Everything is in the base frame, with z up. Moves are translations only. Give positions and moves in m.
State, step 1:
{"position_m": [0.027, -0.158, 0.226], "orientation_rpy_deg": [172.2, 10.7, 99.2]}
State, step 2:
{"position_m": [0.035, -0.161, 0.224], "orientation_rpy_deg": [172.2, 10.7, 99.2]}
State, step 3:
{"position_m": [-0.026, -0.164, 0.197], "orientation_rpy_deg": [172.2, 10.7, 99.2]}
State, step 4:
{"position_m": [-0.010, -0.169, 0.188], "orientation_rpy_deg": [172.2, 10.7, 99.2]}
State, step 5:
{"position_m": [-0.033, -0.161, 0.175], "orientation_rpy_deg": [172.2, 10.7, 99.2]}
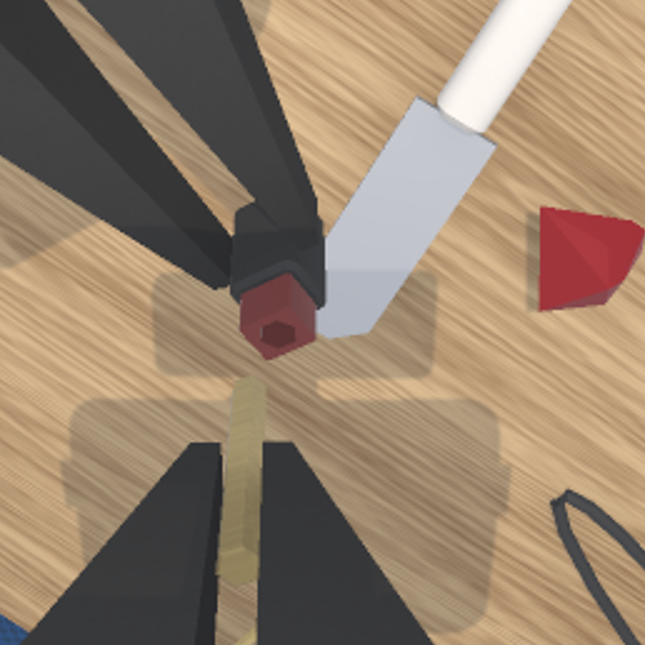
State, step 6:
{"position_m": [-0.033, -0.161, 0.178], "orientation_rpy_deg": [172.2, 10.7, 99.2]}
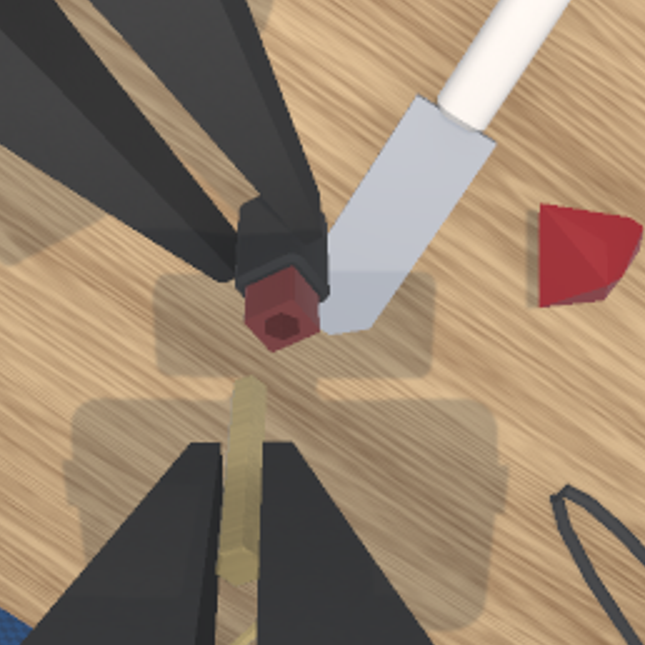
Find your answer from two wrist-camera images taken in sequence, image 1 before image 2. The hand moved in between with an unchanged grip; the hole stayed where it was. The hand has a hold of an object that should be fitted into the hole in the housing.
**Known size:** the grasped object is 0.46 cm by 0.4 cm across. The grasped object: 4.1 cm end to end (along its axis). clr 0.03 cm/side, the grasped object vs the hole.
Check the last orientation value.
[172.2, 10.7, 99.2]

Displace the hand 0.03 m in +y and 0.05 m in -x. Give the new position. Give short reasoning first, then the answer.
Now at [-0.033, -0.161, 0.178]
Move by [-0.050, 0.030, 0.000]
x: -0.033 - 0.050 = -0.083
y: -0.161 + 0.030 = -0.131
z: 0.178 + 0.000 = 0.178
Final answer: [-0.083, -0.131, 0.178]
